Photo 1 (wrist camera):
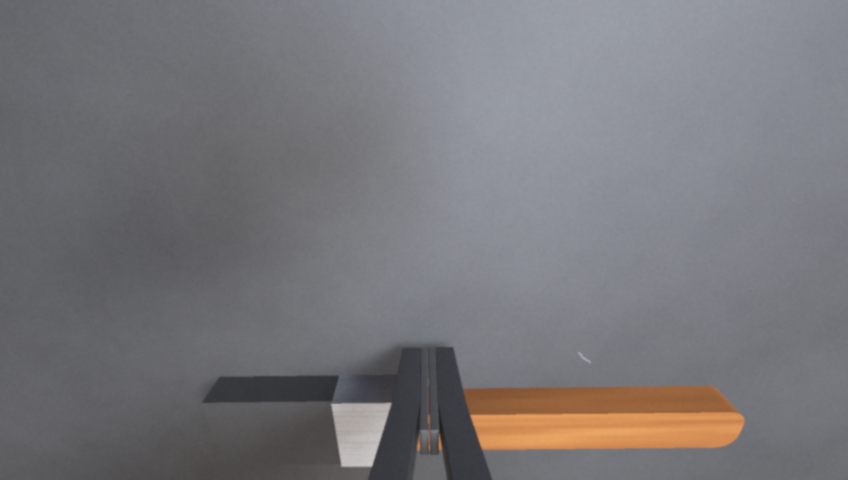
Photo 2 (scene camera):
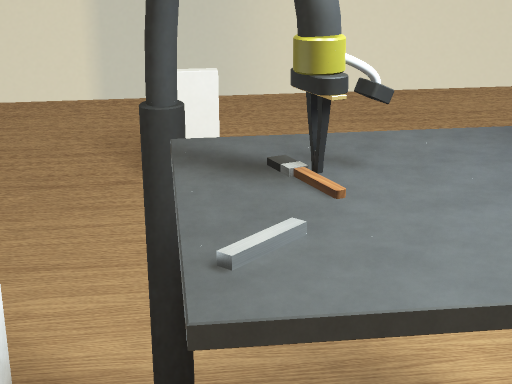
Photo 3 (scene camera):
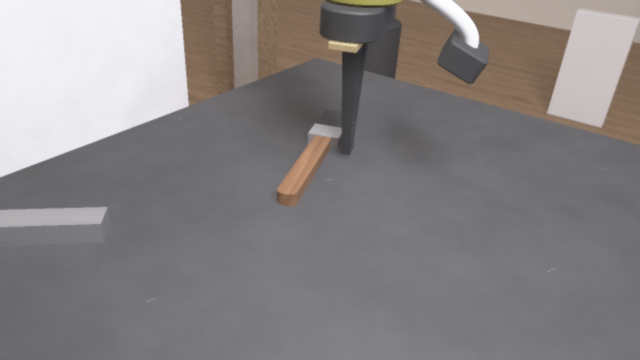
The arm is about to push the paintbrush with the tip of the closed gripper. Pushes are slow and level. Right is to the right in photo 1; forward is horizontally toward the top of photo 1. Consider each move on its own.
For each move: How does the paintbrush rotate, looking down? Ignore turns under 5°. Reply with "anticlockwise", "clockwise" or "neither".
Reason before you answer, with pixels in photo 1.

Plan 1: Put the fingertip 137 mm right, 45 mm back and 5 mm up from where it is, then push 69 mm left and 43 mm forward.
Center of mass: (438, 419)
Path: (781, 456) to (629, 370)
Looking along the push, its line passes 57 mm right of the center of mass.
Pushing on the right turns it counterclockwise.
Answer: anticlockwise

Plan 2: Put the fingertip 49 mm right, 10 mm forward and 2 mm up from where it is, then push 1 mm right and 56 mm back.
Center of mass: (438, 419)
Path: (575, 337) to (553, 450)
Looking along the push, its line passes 46 mm left of the center of mass.
Pushing on the left turns it clockwise.
Answer: clockwise
